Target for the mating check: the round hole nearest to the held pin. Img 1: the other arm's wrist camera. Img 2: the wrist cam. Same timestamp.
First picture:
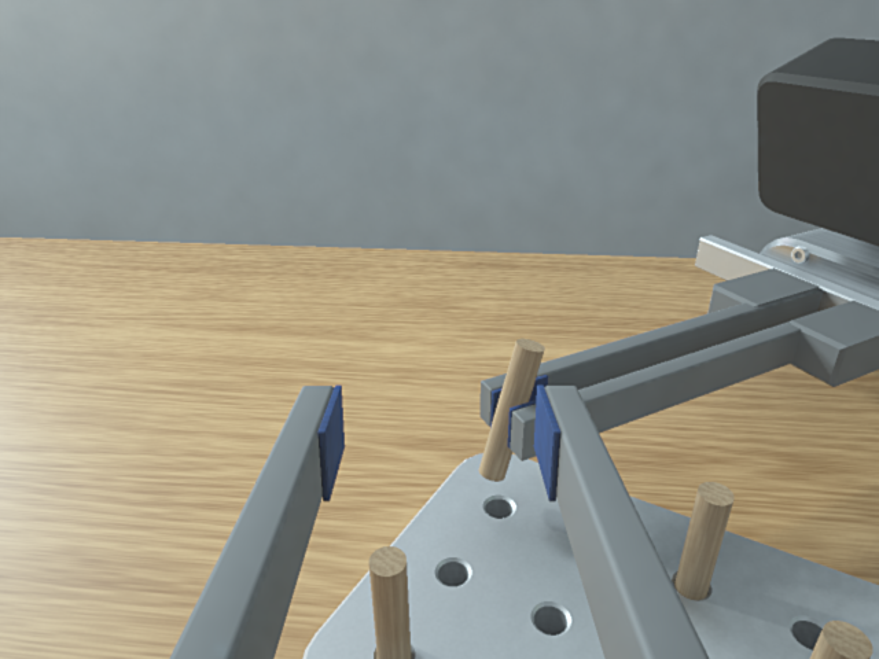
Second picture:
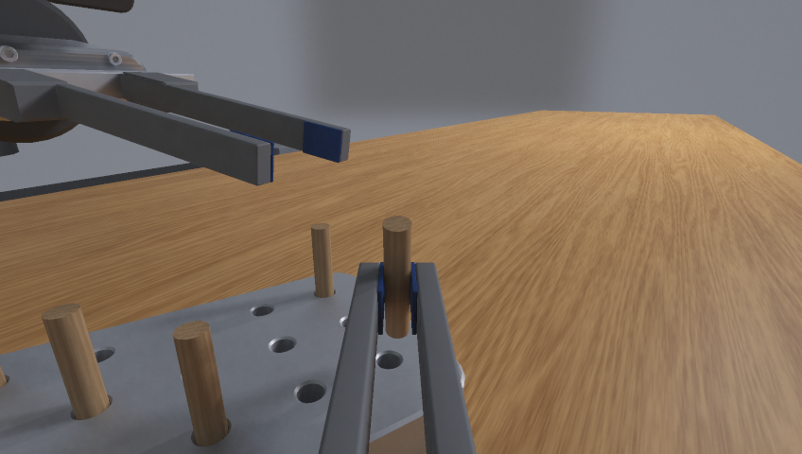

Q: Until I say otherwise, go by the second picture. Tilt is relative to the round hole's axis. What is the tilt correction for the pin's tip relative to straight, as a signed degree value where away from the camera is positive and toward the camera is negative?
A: -15°
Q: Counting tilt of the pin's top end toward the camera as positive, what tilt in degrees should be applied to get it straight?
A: -15°
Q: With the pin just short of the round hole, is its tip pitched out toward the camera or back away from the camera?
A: Back away from the camera
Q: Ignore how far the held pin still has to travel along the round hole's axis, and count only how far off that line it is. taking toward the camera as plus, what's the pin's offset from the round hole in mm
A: -1 mm
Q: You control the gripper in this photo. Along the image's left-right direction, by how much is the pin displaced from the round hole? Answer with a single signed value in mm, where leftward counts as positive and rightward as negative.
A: -2 mm
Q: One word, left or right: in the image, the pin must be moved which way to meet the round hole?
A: left
